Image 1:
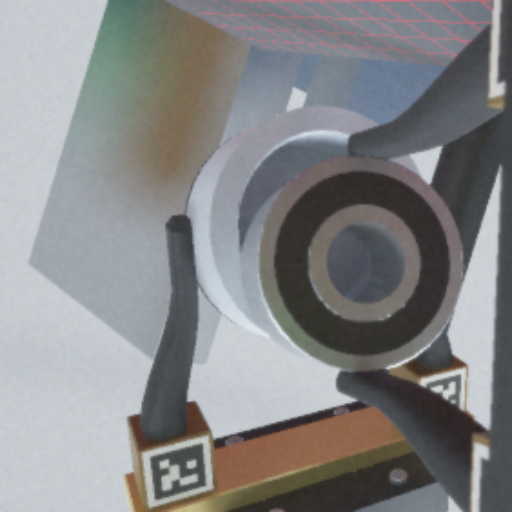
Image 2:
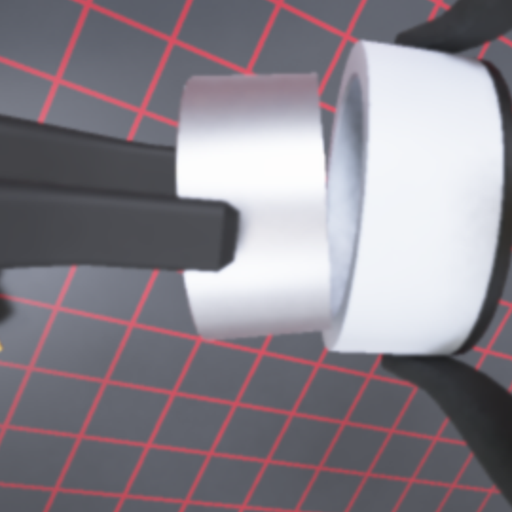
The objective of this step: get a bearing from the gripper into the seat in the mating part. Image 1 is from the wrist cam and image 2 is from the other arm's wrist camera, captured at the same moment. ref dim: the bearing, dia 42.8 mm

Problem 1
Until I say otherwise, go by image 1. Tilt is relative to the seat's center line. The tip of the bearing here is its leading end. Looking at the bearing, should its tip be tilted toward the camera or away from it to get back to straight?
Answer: toward
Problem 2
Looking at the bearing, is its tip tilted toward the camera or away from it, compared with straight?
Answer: away
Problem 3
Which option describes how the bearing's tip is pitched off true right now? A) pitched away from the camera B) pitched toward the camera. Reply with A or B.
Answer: A
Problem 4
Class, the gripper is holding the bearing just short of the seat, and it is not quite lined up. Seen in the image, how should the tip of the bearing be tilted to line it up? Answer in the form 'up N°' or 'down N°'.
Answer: up 4°
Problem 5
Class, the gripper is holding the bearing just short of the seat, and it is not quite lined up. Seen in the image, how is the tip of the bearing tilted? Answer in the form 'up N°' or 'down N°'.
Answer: down 4°
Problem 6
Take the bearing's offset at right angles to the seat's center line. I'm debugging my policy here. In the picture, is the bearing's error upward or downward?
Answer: Downward
